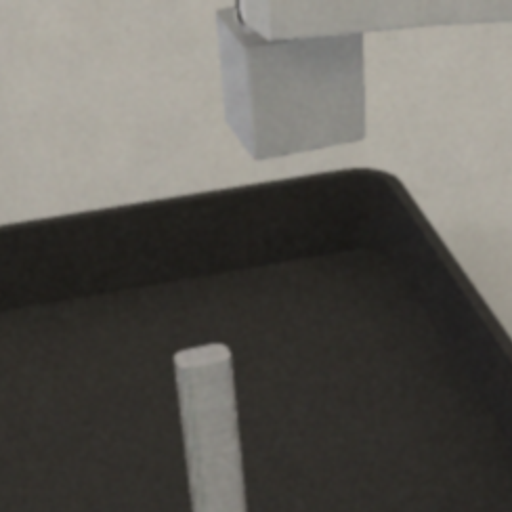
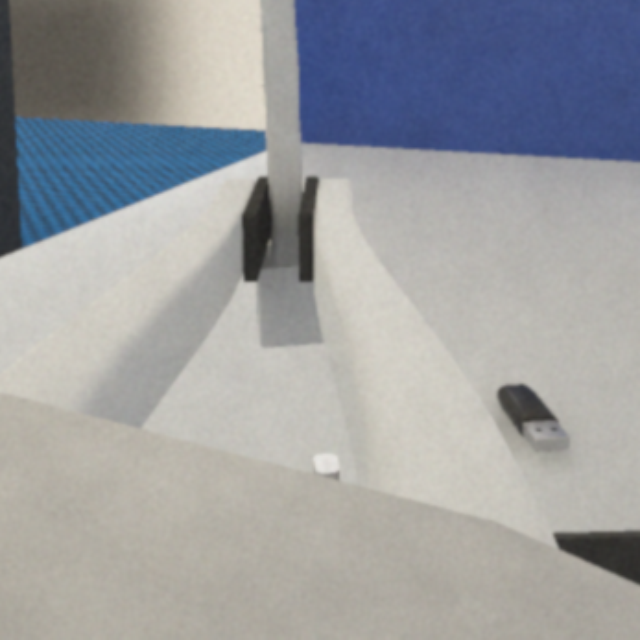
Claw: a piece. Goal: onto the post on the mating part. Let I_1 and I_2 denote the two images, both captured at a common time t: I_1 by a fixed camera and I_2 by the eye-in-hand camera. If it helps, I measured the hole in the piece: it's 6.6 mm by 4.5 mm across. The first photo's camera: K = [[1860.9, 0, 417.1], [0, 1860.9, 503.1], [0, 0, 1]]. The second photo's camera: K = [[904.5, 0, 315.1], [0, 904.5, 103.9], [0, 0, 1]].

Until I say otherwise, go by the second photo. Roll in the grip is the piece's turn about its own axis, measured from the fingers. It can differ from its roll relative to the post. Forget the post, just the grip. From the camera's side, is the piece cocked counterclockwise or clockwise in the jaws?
counterclockwise
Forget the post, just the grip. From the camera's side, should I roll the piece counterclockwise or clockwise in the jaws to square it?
clockwise
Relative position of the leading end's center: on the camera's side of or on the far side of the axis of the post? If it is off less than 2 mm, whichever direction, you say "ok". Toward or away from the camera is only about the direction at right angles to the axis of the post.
camera's side
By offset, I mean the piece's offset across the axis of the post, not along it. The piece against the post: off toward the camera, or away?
toward the camera
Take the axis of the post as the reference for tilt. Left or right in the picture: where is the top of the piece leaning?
Left
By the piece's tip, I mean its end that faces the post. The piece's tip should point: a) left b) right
a
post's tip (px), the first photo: (202, 356)
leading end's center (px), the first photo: (295, 130)
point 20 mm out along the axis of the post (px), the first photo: (184, 192)
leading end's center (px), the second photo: (291, 331)
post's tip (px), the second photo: (326, 463)
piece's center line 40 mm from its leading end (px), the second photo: (279, 68)
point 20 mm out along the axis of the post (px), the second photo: (325, 348)
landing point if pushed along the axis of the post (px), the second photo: (293, 500)
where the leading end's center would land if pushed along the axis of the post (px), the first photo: (311, 362)
